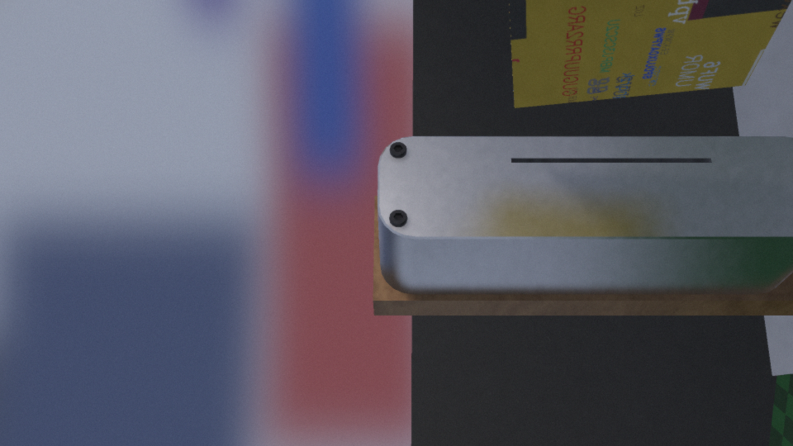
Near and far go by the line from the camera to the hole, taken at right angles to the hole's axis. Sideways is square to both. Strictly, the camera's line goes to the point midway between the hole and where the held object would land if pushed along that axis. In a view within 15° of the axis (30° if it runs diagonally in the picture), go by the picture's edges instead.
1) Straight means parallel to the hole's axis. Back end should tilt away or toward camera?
away
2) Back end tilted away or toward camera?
toward
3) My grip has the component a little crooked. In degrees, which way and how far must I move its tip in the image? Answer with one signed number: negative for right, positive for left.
4°
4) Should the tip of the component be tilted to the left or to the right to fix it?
The tip should be tilted to the left.
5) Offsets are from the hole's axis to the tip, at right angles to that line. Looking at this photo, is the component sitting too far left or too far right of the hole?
It's sitting too far left.
